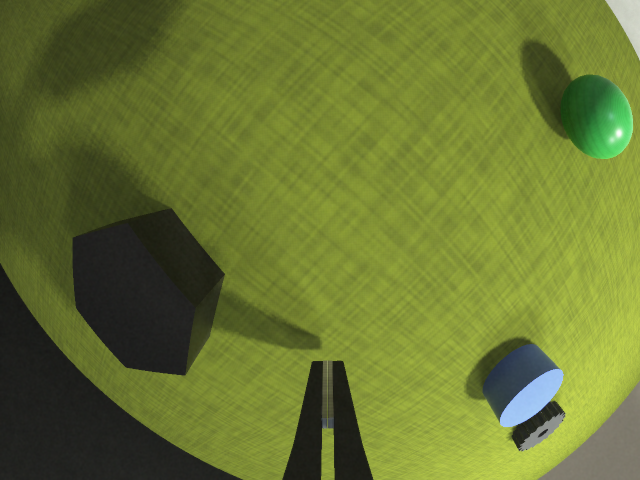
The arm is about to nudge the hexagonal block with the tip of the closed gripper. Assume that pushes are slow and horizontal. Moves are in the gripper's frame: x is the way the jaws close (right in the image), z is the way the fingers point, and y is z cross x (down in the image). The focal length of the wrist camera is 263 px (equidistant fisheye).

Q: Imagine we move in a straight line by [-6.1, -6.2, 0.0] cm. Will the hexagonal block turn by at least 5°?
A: Yes.

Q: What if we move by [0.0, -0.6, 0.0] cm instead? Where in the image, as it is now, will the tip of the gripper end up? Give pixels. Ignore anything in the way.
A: [327, 355]

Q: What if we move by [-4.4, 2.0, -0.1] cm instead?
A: [244, 389]

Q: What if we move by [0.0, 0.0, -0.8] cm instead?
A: [327, 378]

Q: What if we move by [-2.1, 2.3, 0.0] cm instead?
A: [287, 395]
